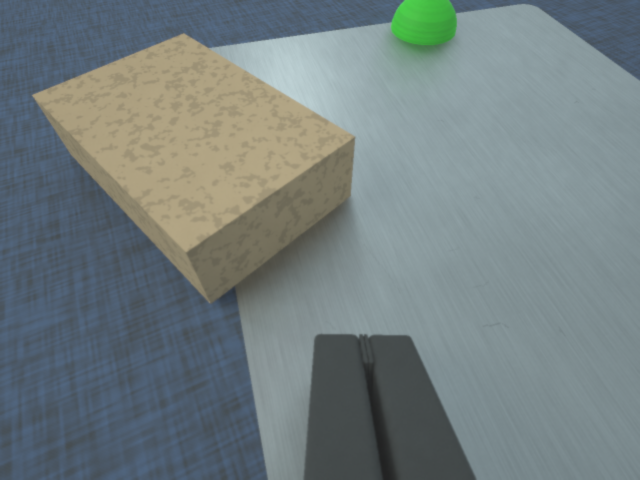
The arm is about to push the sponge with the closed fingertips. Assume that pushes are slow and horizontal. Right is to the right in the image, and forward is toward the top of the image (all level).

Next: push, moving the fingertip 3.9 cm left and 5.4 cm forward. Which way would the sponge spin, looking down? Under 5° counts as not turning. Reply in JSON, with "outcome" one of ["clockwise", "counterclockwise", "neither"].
{"outcome": "neither"}

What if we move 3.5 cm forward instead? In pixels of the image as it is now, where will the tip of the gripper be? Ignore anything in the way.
(355, 267)

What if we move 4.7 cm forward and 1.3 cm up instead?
(355, 213)

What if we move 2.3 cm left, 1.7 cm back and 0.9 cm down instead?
(276, 451)
